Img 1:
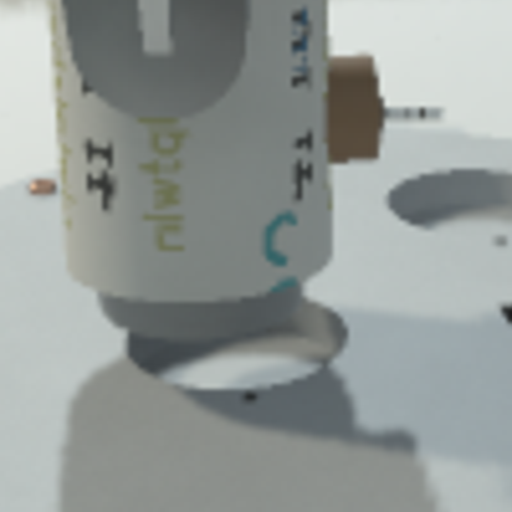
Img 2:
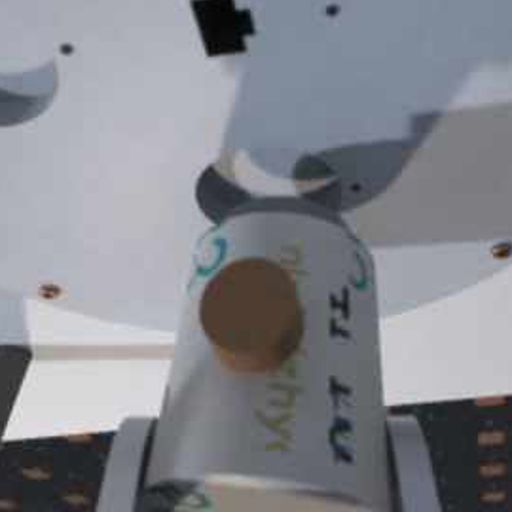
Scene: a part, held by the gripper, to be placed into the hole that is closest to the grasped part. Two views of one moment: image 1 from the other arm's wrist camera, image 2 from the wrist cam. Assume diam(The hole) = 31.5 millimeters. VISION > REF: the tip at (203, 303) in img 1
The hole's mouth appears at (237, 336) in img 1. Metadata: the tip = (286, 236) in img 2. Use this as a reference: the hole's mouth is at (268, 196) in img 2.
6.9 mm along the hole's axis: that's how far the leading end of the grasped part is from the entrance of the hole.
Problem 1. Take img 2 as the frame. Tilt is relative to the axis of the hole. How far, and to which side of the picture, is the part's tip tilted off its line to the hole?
4.9° to the right
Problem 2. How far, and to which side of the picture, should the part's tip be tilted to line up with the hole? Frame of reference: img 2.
4.9° to the left
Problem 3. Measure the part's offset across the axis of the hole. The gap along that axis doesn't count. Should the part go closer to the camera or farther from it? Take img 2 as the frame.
Closer
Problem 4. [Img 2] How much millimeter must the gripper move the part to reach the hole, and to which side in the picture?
3.6 mm to the left
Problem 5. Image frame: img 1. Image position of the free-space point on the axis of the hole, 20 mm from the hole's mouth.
(232, 207)
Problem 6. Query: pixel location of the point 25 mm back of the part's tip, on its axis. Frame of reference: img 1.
(196, 129)
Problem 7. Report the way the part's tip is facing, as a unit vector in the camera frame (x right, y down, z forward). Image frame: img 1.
[-0.02, 0.96, 0.29]
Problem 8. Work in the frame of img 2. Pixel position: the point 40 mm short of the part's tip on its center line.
(268, 462)
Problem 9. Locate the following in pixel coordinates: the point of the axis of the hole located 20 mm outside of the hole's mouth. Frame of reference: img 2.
(268, 284)
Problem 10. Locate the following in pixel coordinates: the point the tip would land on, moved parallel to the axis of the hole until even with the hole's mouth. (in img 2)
(285, 208)
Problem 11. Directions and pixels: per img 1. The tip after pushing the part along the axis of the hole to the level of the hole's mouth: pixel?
(205, 348)
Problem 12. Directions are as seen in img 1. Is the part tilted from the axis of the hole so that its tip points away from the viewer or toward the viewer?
toward
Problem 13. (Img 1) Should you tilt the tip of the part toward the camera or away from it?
away
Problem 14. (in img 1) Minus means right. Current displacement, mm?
4.6 mm
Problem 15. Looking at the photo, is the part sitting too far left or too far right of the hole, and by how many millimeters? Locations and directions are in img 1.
Too far left, 4.6 mm
